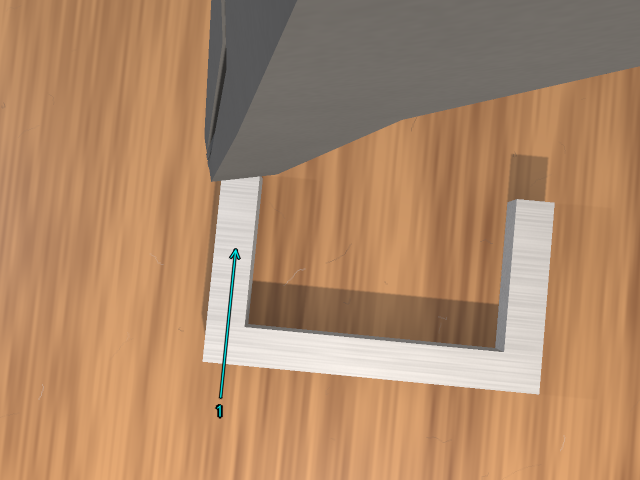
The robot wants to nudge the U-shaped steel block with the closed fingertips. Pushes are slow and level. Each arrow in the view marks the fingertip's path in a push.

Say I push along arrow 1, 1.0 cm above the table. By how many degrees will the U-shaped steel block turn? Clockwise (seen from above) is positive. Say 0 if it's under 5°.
26

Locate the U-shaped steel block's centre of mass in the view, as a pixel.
(375, 311)
